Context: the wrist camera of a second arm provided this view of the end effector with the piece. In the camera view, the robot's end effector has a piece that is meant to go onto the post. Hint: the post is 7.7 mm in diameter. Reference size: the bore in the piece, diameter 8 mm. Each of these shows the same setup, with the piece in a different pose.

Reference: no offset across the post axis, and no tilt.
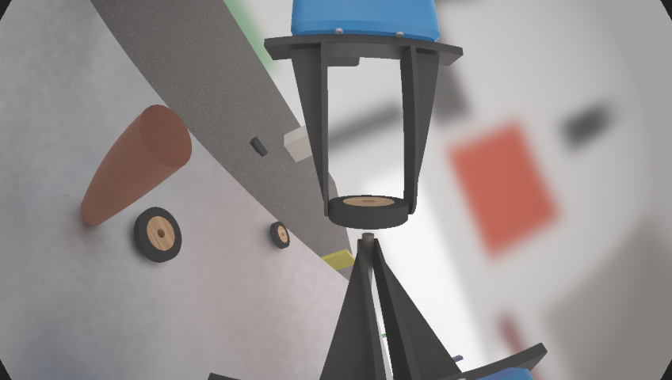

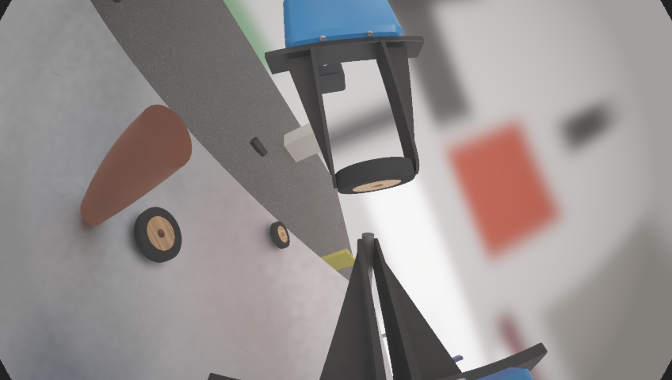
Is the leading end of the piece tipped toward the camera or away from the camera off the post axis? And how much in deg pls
16° toward
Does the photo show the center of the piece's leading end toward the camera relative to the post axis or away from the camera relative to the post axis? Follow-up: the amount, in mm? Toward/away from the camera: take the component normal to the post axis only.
4.2 mm away
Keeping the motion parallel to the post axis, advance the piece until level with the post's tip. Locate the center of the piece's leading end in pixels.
(375, 232)

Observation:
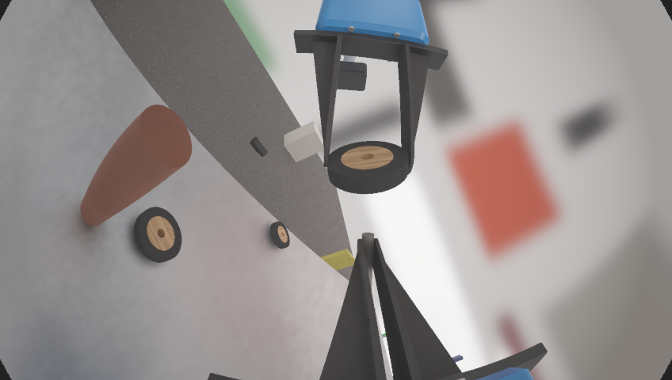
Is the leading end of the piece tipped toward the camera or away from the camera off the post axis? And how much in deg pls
26° away
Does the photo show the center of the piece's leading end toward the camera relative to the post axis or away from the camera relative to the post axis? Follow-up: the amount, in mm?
3.7 mm away
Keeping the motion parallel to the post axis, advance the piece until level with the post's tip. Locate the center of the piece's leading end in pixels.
(367, 232)

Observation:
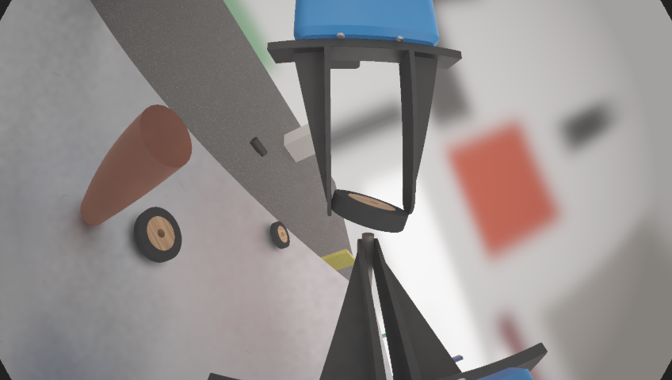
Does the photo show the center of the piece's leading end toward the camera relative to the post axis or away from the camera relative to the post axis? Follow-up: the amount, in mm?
3.7 mm away
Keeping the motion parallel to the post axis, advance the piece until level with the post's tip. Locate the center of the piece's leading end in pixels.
(366, 232)

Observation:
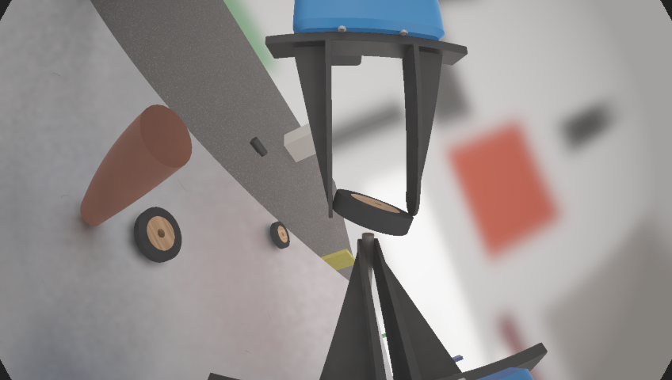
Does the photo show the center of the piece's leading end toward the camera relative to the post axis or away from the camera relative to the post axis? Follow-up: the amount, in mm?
2.8 mm toward
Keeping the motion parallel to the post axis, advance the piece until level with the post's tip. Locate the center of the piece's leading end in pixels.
(369, 235)

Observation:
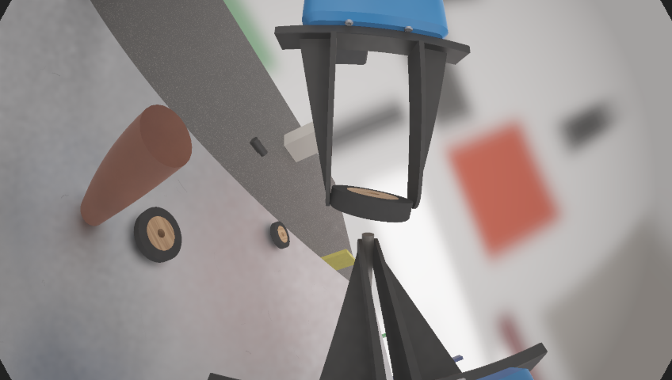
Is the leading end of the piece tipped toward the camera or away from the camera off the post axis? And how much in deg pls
2° toward
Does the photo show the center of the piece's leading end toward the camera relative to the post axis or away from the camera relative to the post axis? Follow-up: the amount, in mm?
2.9 mm toward
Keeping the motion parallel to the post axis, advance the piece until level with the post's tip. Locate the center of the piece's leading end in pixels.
(368, 235)

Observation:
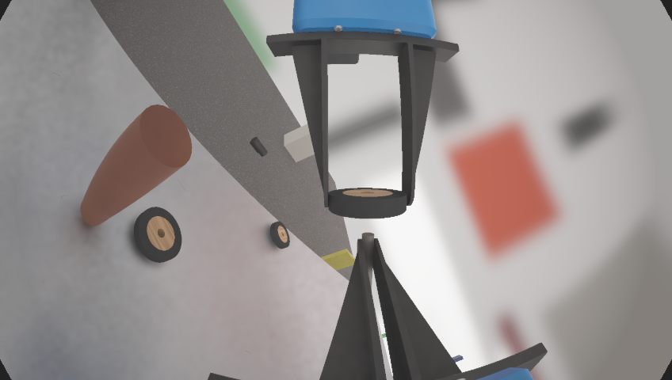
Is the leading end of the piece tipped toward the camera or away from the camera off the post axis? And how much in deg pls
0°
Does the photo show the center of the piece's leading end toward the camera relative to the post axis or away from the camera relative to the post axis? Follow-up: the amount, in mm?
4.0 mm away
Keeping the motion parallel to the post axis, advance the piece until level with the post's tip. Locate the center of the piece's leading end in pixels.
(366, 232)

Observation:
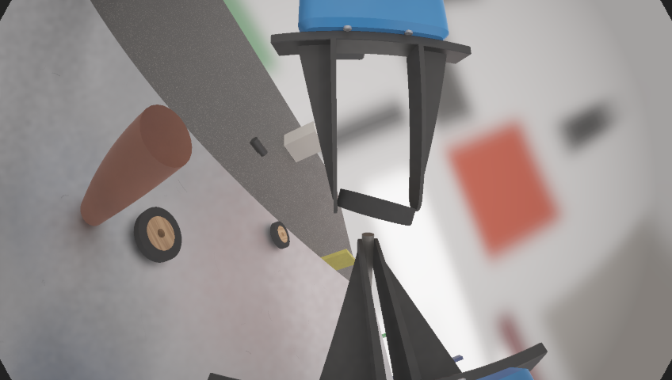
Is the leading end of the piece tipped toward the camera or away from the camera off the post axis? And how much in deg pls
11° toward
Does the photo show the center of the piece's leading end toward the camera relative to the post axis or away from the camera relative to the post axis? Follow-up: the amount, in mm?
2.5 mm away
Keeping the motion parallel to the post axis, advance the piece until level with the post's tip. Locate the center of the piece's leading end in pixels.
(373, 233)
